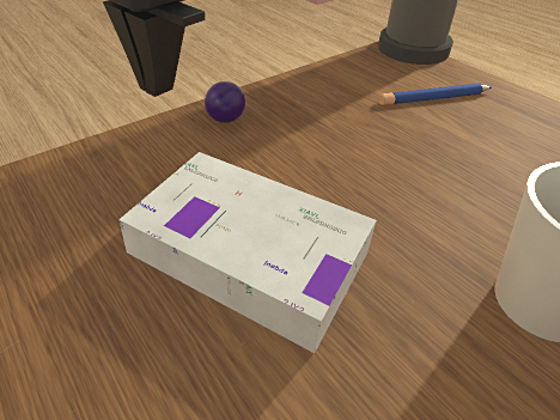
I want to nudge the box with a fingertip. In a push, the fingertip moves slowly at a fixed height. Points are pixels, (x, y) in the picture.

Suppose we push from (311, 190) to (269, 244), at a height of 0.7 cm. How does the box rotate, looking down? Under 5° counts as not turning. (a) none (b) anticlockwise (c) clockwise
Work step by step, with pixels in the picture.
In the picture, it goes mostly down.
The center of mass is at (247, 236). Projected to the push's height, it's at (247, 246).
The push's line passes right of the center of mass.
Pushing down, right of the center of mass, turns it clockwise.
Answer: c
